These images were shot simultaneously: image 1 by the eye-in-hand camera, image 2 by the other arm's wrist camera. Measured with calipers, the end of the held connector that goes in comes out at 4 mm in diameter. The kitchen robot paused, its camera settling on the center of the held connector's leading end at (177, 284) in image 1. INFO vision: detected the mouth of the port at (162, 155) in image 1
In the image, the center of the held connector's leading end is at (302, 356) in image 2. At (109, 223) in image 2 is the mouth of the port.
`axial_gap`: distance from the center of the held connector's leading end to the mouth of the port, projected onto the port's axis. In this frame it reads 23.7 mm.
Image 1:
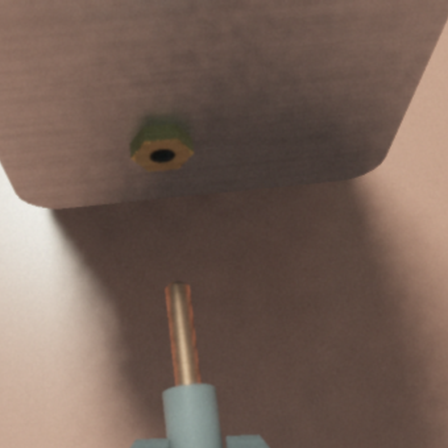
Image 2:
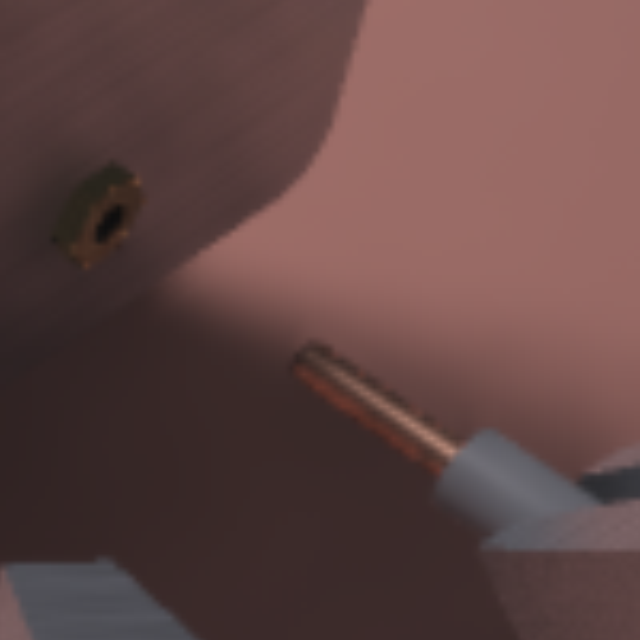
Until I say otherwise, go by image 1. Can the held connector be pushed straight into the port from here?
Yes. It's lined up and straight, so guide it straight in.
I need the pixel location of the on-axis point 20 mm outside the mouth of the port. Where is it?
(174, 264)
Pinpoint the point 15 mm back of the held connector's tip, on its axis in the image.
(187, 372)
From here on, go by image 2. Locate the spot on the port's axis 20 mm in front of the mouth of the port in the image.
(270, 335)
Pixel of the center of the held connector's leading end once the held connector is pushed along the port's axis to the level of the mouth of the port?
(109, 222)
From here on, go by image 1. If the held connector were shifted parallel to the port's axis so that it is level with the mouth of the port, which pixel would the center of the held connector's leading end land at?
(162, 155)
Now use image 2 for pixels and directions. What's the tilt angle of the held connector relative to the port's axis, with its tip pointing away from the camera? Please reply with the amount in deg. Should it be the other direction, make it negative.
0
